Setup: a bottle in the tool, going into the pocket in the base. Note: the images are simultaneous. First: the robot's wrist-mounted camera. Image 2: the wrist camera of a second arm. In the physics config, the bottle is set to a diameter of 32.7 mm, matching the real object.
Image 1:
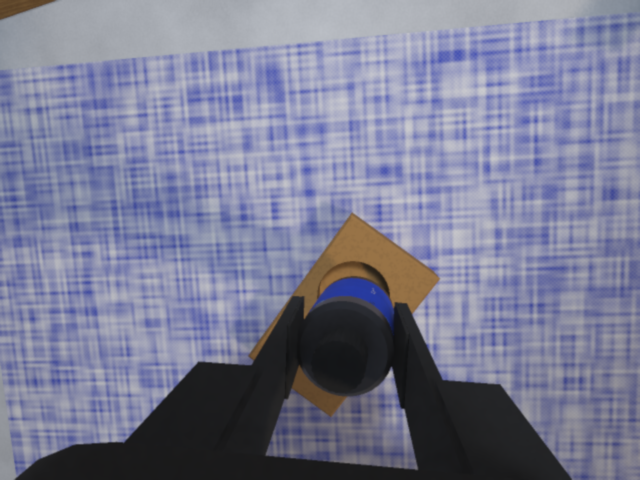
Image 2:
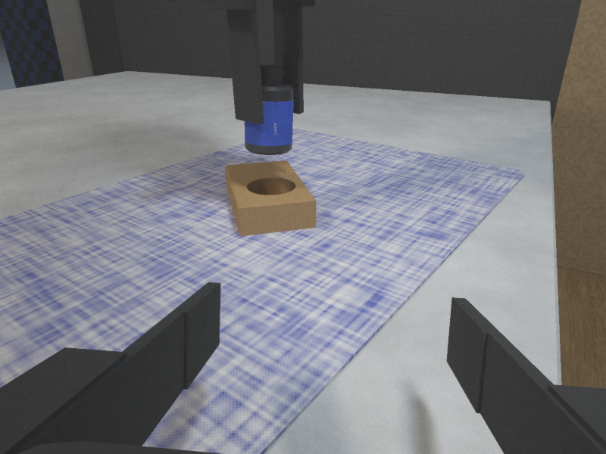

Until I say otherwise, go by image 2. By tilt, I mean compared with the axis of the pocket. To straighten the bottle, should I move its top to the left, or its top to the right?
Top to the left

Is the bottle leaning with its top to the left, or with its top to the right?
Top to the right

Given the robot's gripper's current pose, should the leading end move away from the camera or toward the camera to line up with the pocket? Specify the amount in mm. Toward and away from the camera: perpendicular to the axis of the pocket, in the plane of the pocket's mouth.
Away, 1 mm

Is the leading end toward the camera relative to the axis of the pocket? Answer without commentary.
Yes

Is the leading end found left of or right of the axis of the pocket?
Left

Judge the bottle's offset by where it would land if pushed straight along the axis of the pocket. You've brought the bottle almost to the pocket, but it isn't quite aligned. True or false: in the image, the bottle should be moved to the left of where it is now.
False

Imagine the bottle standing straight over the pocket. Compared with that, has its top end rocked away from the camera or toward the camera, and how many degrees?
Away from the camera, 3.2 degrees.
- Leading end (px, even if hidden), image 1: x=355, y=312
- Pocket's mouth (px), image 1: x=353, y=297
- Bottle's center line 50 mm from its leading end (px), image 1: x=340, y=359
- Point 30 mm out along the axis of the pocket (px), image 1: x=351, y=314
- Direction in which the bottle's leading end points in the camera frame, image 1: [0.17, -0.12, 0.98]
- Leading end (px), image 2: x=268, y=150
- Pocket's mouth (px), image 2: x=271, y=186
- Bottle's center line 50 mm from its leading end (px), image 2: x=269, y=74
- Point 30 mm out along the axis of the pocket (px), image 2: x=269, y=145
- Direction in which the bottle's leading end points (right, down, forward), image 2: [-0.04, 0.92, 0.38]
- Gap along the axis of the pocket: 27 mm
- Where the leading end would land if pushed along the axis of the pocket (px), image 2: x=269, y=186
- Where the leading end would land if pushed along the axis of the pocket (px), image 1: x=356, y=297
